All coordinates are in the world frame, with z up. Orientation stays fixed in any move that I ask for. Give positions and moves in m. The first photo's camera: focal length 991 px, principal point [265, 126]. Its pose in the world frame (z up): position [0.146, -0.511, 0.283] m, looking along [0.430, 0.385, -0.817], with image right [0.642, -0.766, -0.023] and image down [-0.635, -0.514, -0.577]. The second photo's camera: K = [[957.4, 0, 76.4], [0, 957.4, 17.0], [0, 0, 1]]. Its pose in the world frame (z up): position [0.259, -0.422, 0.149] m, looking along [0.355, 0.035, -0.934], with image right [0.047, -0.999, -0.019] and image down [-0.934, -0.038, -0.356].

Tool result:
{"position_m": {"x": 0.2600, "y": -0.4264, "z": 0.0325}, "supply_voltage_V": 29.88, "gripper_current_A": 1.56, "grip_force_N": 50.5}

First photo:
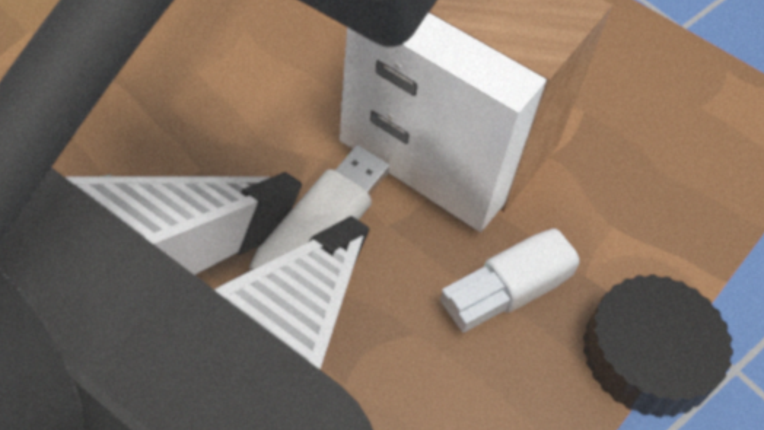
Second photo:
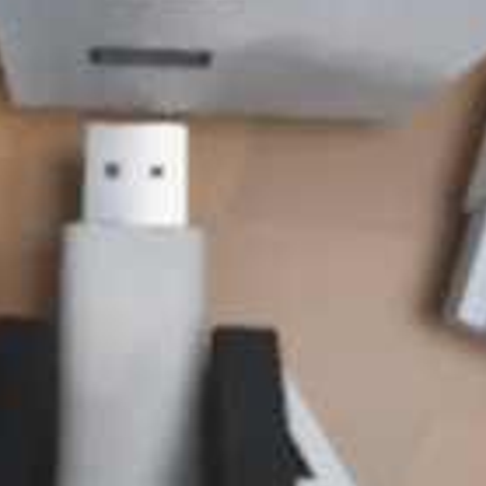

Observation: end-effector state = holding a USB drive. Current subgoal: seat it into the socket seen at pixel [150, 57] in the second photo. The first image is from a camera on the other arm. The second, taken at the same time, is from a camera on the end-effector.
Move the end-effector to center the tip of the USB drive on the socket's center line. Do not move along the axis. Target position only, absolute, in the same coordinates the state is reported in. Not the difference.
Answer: {"x": 0.2600, "y": -0.4274, "z": 0.0437}
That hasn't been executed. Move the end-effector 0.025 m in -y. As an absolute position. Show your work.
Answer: Now at {"x": 0.2600, "y": -0.4264, "z": 0.0325}
Move by {"x": 0.0000, "y": -0.0250, "z": 0.0000}
x: 0.2600 + 0.0000 = 0.2600
y: -0.4264 - 0.0250 = -0.4514
z: 0.0325 + 0.0000 = 0.0325
=> {"x": 0.2600, "y": -0.4514, "z": 0.0325}
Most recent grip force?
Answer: 50.5 N
